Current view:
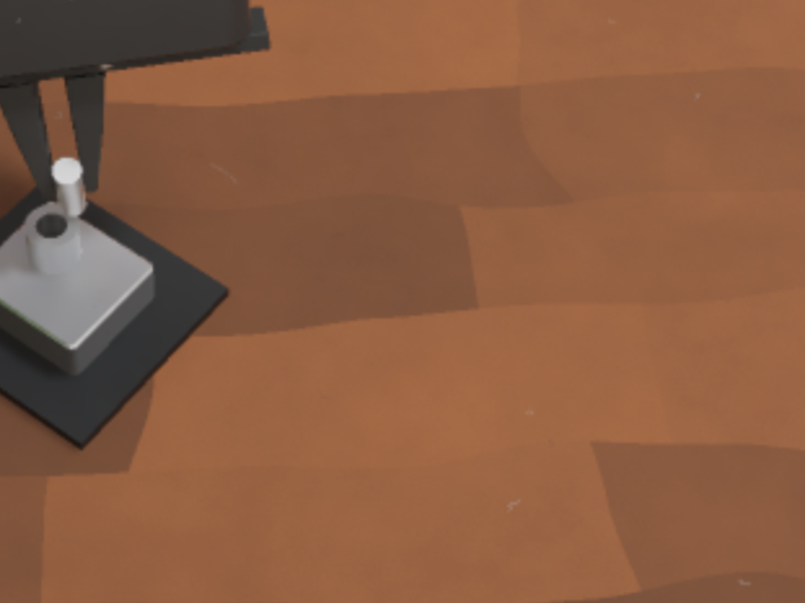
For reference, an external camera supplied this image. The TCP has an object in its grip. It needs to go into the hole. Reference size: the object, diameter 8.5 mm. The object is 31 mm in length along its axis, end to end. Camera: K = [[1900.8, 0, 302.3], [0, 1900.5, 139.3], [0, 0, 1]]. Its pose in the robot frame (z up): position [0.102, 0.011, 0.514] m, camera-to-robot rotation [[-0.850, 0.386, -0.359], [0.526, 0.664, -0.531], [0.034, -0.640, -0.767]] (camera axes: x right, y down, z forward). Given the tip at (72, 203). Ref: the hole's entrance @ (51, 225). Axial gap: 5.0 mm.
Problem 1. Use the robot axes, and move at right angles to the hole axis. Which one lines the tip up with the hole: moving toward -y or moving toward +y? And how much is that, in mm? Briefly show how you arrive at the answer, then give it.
Move to the right ≈ -7.3 mm, along [-0.92, 0.38, 0.00]
Move further from the camera ≈ -4.1 mm, along [-0.38, -0.92, 0.00]
y: -7.3 × 0.38 + -4.1 × -0.92 = 1.0 mm
=> 1.0 mm +y
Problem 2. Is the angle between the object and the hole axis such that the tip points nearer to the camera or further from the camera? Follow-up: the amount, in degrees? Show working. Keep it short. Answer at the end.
If it were straight, the object would be seen about 38° from end-on
It's seen about 19° from end-on
Its upper end leans 38 - 19 = 19° nearer to the camera, so its tip points further from the camera
=> 19 degrees further
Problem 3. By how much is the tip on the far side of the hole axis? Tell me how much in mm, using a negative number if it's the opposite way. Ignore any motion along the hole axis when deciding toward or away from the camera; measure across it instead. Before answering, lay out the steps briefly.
Tip at (72, 203), hole at (51, 225)
Gap along the axis ≈ 5.0 mm
Pushed straight in, it lands at (73, 213)
Its miss has a component of 10.2 px further from the camera
Scale that way ≈ 2.51 px/mm
Offset = 10.2 / 2.51 = 4.1 mm
=> 4.1
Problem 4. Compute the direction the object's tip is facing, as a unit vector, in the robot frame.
[-0.15, -0.30, -0.94]
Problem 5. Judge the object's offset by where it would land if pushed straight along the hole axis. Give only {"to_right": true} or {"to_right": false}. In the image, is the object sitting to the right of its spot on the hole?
{"to_right": true}
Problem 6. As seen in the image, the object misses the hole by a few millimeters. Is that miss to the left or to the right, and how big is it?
To the right, 7.3 mm
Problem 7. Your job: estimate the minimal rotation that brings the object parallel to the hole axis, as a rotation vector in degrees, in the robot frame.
[17, -9, 0]
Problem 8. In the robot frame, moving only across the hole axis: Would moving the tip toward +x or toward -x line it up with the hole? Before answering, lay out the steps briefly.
Move to the right ≈ -7.3 mm, along [-0.92, 0.38, 0.00]
Move further from the camera ≈ -4.1 mm, along [-0.38, -0.92, 0.00]
x: -7.3 × -0.92 + -4.1 × -0.38 = 8.3 mm
=> +x
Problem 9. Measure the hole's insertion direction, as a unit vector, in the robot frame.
[0.00, 0.00, -1.00]
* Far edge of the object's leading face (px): (71, 190)
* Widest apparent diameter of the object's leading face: 27 px
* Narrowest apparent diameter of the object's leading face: 25 px
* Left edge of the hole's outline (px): (35, 227)
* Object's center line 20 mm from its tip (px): (69, 182)
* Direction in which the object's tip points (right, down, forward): [-0.06, 0.35, 0.94]
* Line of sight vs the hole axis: 38 degrees
